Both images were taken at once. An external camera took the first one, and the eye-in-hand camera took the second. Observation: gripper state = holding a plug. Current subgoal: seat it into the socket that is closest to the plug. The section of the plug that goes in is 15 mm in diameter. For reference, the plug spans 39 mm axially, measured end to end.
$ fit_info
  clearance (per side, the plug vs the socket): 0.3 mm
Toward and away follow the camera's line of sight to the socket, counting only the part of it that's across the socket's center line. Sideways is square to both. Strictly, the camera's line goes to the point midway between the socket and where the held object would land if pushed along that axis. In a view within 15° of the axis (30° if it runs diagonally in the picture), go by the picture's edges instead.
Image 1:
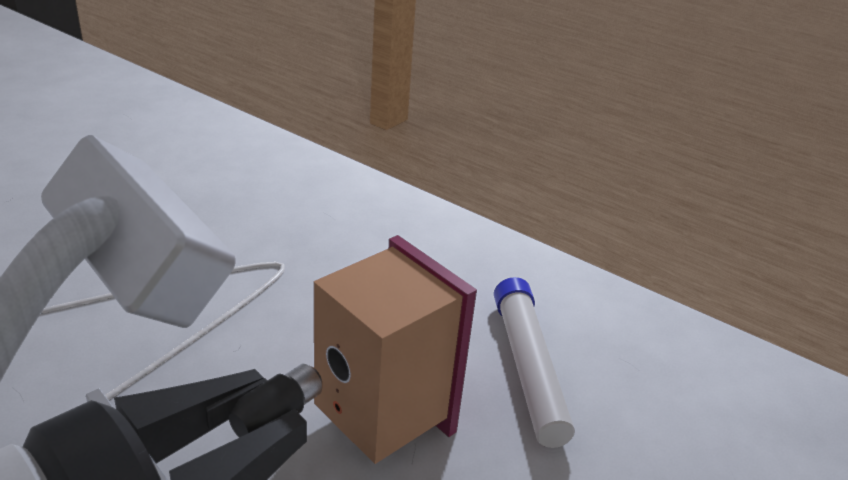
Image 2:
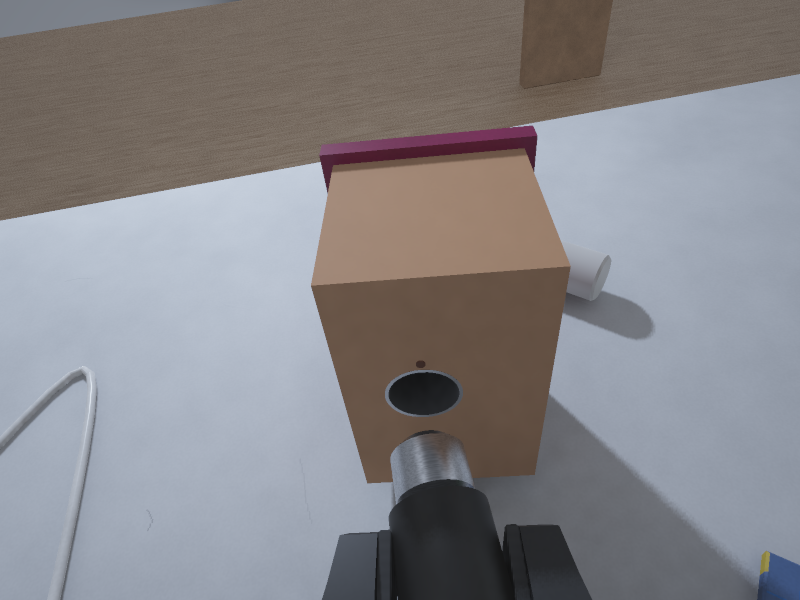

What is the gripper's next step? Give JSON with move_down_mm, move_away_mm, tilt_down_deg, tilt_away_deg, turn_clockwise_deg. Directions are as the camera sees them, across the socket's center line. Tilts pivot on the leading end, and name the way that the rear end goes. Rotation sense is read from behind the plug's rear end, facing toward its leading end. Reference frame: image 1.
{"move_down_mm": 0.2, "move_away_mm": 0.0, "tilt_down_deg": -5, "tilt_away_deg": 5, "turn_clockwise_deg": 0}
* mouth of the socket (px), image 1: (338, 364)
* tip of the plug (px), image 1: (313, 376)
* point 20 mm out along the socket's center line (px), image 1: (299, 384)
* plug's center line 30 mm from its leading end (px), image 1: (257, 414)
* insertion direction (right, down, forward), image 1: [0.74, -0.33, 0.59]
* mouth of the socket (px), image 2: (423, 394)
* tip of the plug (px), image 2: (425, 445)
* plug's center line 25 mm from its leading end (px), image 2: (451, 575)
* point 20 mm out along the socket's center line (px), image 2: (427, 479)
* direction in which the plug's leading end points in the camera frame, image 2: [-0.13, -0.66, 0.74]
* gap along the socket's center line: 12.7 mm
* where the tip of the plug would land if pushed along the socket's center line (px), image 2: (423, 394)
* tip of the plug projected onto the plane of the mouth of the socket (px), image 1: (338, 364)
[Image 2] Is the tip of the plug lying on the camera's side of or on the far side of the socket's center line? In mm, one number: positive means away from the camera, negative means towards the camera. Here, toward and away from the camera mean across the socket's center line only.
-0.2
